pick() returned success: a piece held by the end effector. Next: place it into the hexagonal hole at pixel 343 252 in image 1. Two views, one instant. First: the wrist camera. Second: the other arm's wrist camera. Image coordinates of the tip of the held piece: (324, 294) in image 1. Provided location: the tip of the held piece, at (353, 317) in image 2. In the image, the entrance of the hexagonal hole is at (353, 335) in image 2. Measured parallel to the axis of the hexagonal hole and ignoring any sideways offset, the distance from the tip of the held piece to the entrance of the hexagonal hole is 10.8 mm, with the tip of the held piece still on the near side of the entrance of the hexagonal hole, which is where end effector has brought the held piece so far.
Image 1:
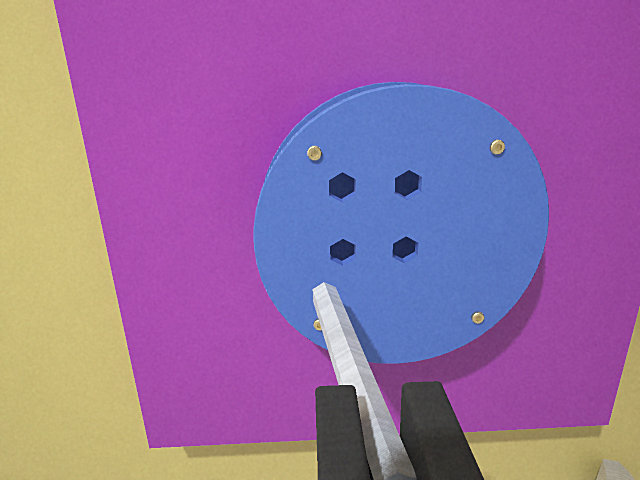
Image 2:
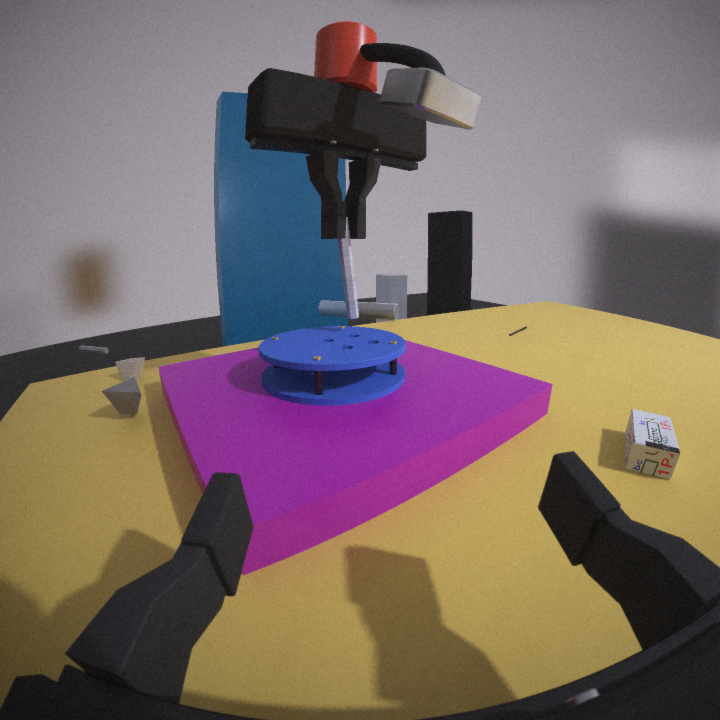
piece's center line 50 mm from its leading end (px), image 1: (363, 401)
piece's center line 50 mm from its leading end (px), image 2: (345, 249)
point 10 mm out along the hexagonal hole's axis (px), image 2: (352, 321)
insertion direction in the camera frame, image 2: [0.01, 0.95, 0.30]
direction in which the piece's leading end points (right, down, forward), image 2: [0.11, 0.92, 0.37]
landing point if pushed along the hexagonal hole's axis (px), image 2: (353, 332)
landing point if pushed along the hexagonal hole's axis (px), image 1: (322, 279)
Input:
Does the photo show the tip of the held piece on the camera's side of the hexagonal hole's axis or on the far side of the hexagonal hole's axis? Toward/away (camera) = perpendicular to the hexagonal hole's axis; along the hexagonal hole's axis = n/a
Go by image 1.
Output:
far side
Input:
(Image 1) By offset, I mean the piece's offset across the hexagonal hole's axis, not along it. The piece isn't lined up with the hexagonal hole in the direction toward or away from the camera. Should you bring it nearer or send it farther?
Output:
Nearer
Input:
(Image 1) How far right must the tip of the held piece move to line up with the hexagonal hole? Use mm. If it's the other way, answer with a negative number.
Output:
8.1
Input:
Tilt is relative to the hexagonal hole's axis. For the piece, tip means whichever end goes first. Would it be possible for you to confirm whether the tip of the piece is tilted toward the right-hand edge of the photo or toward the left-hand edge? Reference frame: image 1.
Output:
It is tilted toward the left-hand edge.
